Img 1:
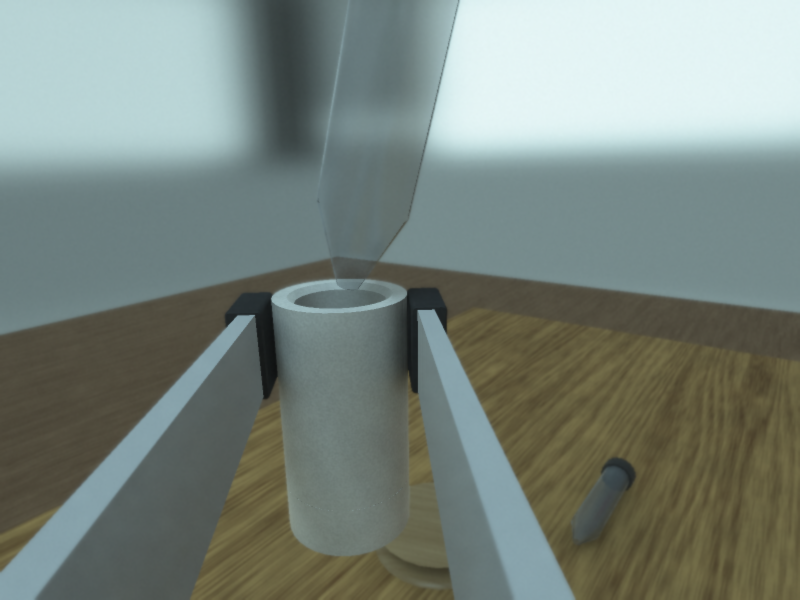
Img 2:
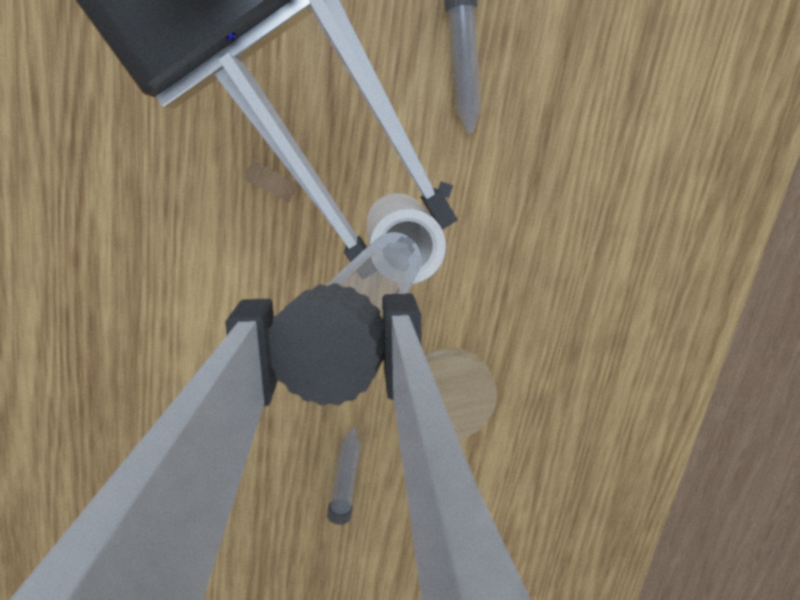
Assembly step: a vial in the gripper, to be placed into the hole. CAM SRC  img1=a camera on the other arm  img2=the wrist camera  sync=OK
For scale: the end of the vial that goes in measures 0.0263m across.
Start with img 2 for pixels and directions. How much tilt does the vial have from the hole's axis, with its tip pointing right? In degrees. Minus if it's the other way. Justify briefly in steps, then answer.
Tip at [402, 248]
50 mm back along its center line: [382, 274]
If it were straight, that would be at [413, 273]
The difference has a component of 29.9 px left
At about 2.31 px/mm, that's 29.9 / 2.31 = 12.9 mm
Its tail end leans asin(12.9 / 50) = 15° that way, so its tip points right
Answer: 15
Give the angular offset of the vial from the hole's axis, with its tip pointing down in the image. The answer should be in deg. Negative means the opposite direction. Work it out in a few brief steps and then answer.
Tip at [402, 248]
50 mm back along its center line: [382, 274]
If it were straight, that would be at [413, 273]
The difference has a component of 1.3 px down in the image
At about 2.24 px/mm, that's 1.3 / 2.24 = 0.6 mm
Its tail end leans asin(0.6 / 50) = 1° that way, so its tip points up in the image
Answer: -1
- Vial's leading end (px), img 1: [347, 285]
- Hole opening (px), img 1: [340, 293]
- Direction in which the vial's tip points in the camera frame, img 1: [-0.22, 0.90, 0.37]
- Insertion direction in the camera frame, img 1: [0.01, 0.96, 0.26]
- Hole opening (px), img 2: [407, 247]
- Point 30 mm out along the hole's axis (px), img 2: [414, 260]
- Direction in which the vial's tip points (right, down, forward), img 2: [0.18, -0.31, 0.93]
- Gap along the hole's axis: 2.8 mm
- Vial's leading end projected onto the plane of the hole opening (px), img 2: [402, 247]
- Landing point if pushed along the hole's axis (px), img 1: [348, 294]
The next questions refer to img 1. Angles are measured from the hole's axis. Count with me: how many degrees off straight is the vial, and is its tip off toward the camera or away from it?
8 degrees, away from the camera.
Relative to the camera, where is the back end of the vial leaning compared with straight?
Toward the camera
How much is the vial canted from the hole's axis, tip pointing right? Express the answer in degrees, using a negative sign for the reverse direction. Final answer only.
-13
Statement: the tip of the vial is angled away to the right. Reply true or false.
false
